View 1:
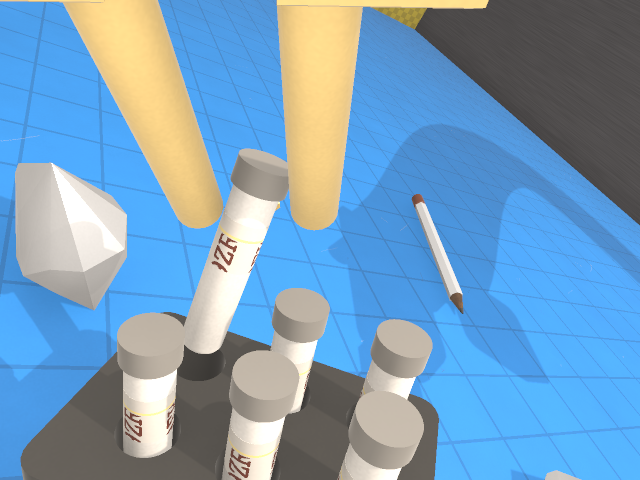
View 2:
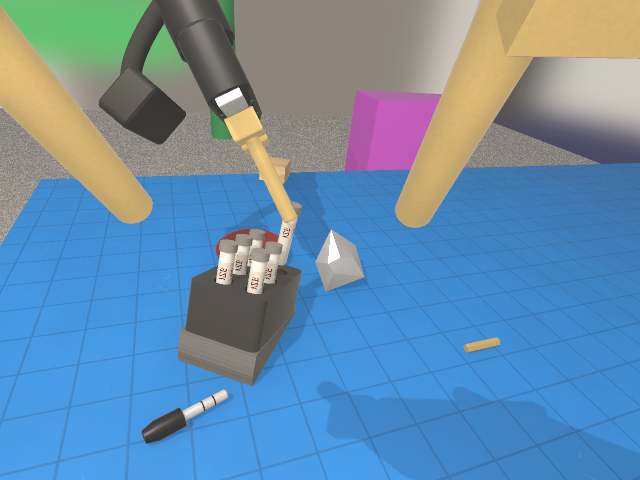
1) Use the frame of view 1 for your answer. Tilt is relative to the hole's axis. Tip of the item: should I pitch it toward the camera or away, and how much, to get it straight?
Away, 2°
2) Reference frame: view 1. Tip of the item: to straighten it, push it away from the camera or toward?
Away
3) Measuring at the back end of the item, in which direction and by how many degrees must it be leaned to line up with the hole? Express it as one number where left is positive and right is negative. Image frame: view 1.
+12°
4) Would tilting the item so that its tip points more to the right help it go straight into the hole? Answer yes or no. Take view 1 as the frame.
yes
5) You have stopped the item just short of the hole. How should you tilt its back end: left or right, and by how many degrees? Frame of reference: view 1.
Left, 12°
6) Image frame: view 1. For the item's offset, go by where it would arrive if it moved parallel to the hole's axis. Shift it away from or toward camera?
Away
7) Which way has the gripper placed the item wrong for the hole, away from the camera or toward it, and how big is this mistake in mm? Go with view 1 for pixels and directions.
Toward the camera, 1.2 mm.
